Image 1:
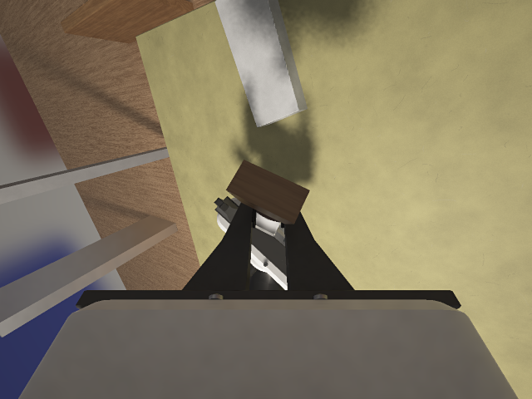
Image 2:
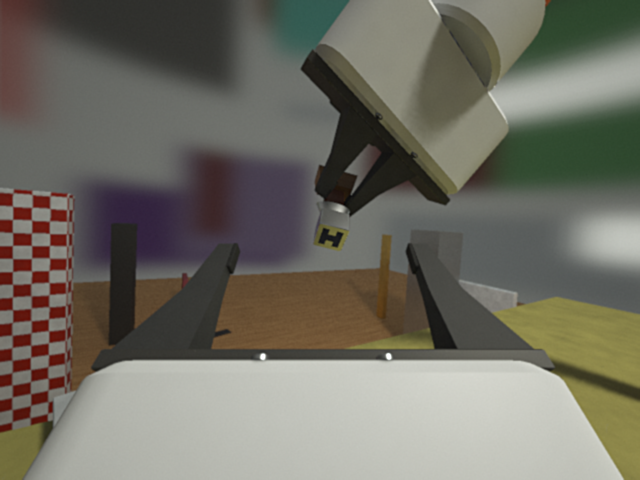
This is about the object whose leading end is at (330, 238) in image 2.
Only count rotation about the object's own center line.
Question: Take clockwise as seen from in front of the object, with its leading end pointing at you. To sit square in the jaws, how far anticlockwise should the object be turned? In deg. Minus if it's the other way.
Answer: -26.8
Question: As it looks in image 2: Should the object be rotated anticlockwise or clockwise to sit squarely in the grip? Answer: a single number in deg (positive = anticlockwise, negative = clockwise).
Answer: -26.8
